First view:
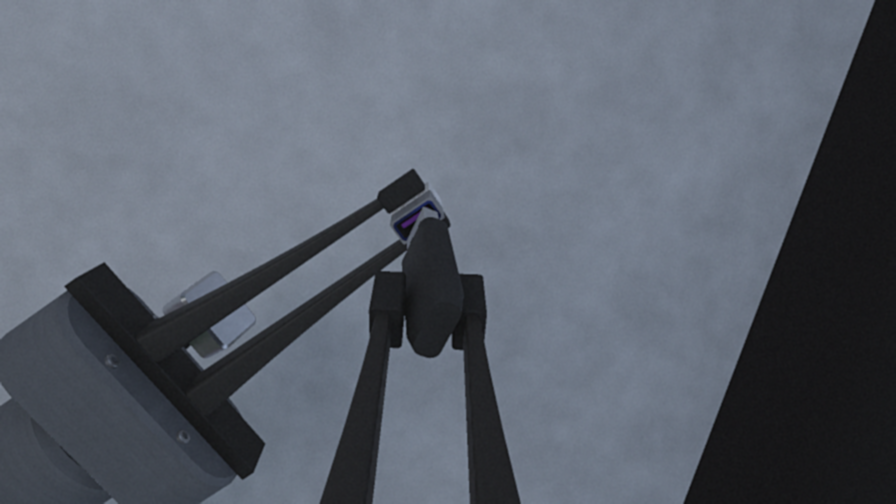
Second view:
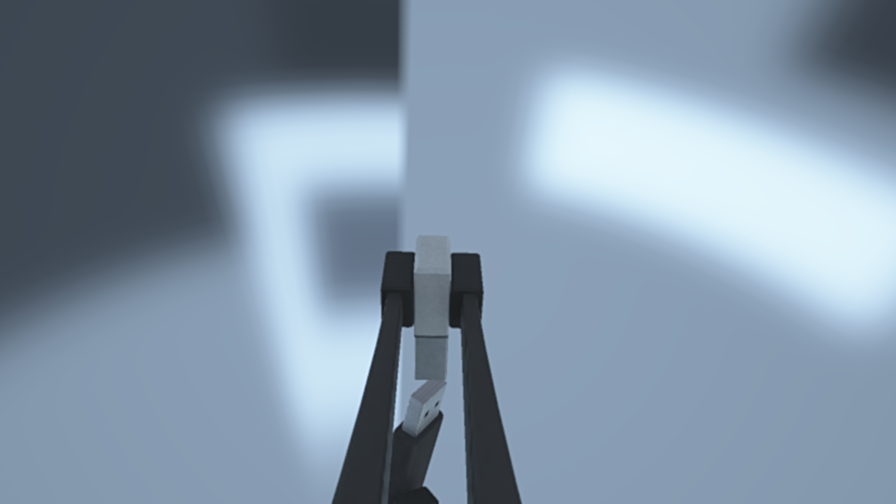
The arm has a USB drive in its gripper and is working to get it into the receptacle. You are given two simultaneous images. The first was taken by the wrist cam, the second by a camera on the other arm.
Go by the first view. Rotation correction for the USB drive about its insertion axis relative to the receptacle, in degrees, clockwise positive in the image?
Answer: +32

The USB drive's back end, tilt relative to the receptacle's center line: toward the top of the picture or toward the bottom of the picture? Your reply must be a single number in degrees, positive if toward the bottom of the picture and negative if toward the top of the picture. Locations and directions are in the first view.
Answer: 12

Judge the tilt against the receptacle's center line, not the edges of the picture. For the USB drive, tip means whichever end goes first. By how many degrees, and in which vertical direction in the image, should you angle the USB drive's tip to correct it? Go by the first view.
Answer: 12° down

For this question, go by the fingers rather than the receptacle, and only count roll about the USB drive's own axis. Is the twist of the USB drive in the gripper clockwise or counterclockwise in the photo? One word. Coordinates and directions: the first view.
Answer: clockwise

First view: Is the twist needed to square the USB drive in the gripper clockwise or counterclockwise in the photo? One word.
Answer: counterclockwise

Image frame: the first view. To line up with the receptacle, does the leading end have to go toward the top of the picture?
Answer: No

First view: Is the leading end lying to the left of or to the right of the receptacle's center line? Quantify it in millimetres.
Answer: 1.3 mm right

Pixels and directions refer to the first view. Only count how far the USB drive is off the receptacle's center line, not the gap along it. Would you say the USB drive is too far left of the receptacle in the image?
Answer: No

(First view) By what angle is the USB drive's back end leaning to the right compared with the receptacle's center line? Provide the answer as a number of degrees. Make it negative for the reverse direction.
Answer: 3

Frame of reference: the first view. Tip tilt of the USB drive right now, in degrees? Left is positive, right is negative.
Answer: +3°

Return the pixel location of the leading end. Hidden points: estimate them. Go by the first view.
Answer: (421, 227)

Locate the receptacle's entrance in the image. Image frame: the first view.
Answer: (417, 220)

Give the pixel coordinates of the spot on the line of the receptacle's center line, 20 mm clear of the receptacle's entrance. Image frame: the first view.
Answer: (417, 236)

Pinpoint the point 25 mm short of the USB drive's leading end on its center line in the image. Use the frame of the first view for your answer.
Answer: (427, 268)

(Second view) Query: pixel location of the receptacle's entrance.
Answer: (430, 358)

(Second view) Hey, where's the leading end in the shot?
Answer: (429, 388)

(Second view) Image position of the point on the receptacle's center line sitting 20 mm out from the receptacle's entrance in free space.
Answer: (429, 414)

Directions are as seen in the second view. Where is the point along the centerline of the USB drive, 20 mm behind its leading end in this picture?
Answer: (414, 443)

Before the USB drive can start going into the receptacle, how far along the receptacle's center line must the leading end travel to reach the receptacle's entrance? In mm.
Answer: 11.8 mm

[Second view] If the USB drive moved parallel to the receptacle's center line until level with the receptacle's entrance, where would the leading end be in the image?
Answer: (430, 354)

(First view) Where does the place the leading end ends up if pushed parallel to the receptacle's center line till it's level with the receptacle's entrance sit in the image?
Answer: (421, 218)

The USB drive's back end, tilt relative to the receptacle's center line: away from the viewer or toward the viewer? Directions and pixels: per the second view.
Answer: Toward

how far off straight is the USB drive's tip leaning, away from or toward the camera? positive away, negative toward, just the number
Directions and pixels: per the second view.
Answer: +4°

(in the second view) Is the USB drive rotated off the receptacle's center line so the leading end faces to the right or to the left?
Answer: Right

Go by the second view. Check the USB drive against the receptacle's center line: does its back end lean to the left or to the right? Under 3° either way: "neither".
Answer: Left
